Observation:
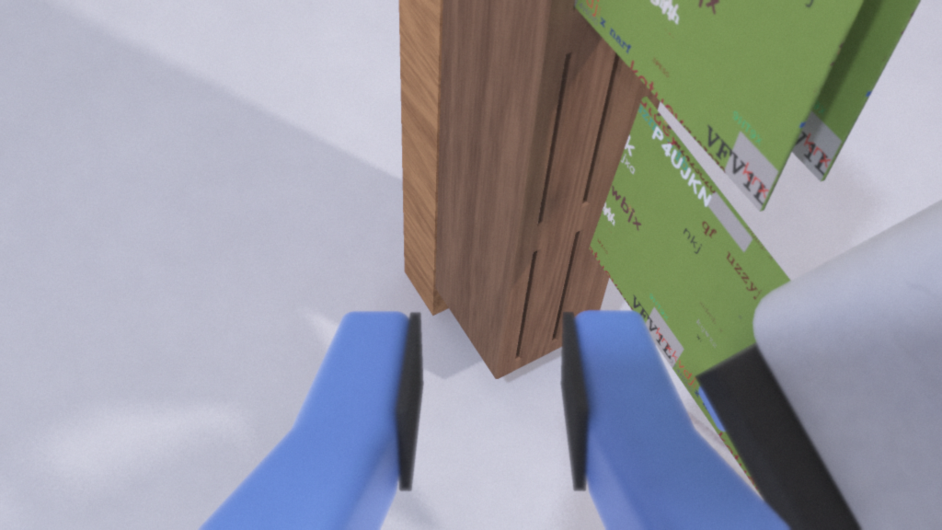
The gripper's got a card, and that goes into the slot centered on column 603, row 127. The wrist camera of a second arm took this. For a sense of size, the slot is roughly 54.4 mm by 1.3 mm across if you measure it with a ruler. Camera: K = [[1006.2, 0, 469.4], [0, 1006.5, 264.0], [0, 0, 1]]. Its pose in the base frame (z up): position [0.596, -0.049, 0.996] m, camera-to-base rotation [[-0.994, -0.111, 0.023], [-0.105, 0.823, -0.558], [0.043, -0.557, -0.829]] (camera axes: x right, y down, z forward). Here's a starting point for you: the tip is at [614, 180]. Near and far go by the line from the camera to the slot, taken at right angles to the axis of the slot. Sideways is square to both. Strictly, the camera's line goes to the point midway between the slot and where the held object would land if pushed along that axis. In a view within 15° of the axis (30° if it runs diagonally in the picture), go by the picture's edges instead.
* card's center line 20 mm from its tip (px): [668, 254]
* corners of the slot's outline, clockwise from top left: [621, 38], [626, 36], [588, 200], [584, 202]
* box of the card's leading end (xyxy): [589, 100, 644, 244]
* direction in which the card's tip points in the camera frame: [-0.49, -0.78, 0.40]
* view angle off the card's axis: 67°
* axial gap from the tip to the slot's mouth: 13 mm
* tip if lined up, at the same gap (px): [638, 169]
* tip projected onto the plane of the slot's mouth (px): [579, 137]

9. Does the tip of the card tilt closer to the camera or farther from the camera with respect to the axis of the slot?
closer

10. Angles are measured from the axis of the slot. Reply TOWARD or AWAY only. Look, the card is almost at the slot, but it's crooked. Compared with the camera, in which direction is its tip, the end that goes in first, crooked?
TOWARD

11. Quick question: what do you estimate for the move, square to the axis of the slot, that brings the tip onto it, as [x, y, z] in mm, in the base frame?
[-5.0, -3.7, -0.1]

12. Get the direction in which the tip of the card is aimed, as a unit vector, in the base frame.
[0.58, -0.81, 0.08]

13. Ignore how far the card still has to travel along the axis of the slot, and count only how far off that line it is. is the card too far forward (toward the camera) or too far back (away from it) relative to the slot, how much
too far forward, 3 mm

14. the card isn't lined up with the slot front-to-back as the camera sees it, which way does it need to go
back, away from the camera

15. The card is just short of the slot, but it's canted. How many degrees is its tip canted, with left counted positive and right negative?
-3°

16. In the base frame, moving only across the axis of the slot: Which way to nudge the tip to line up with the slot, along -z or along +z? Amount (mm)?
0 mm
